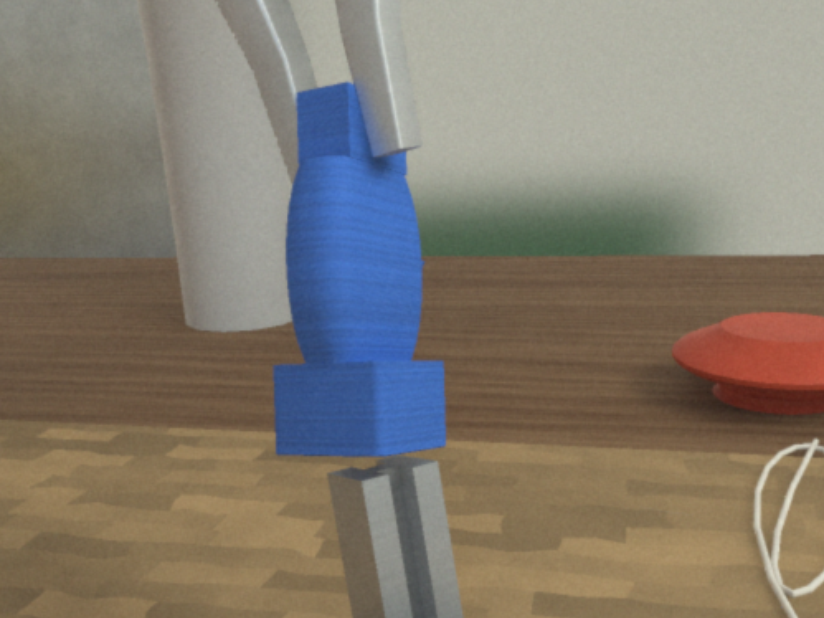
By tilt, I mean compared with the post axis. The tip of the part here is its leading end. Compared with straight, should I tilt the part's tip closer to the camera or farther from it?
Farther from the camera.
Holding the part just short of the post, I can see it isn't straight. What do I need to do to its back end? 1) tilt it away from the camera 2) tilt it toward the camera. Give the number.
2
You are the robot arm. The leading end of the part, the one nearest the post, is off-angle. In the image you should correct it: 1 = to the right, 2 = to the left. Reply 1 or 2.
1
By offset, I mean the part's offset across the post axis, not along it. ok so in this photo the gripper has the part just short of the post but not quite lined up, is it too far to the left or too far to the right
too far to the left
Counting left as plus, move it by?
-3.2 mm
